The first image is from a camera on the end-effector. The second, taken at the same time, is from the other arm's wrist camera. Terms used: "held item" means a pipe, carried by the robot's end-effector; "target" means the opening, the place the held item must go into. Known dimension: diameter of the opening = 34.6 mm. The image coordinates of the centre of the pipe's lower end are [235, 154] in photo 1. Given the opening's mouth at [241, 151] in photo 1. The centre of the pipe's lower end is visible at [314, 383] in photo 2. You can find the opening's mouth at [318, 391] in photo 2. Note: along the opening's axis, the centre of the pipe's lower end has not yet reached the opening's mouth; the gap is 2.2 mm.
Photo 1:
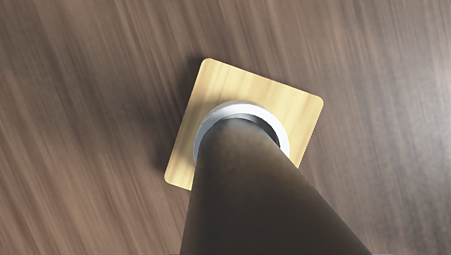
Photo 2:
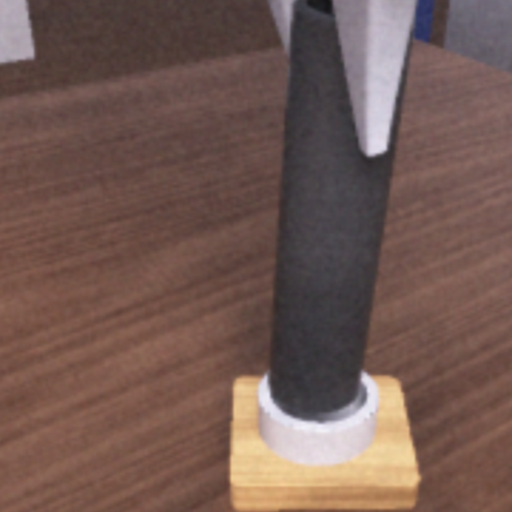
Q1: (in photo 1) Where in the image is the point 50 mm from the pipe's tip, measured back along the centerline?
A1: [245, 190]
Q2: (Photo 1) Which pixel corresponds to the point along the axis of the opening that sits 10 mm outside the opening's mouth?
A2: [242, 157]
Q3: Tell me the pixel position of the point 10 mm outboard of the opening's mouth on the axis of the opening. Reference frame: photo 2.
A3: [319, 368]
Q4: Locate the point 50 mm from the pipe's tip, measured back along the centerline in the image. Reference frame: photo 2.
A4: [327, 258]
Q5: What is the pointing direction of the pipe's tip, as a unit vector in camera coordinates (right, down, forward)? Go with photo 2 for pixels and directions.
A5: [-0.10, 0.78, 0.62]
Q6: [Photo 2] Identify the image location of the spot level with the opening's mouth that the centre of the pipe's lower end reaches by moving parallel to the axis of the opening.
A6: [313, 388]
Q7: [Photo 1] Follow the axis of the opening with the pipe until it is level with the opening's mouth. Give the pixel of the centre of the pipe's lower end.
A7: [235, 153]
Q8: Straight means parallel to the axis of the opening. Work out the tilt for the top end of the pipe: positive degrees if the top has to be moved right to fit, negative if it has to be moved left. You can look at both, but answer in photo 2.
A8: -3°
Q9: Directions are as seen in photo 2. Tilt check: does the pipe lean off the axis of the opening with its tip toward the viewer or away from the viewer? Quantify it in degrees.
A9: Away, 1°
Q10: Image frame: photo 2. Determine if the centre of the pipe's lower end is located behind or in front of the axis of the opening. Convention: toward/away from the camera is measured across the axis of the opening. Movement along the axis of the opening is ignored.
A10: Behind
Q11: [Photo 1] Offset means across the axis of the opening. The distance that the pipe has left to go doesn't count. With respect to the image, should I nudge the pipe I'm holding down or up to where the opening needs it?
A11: up
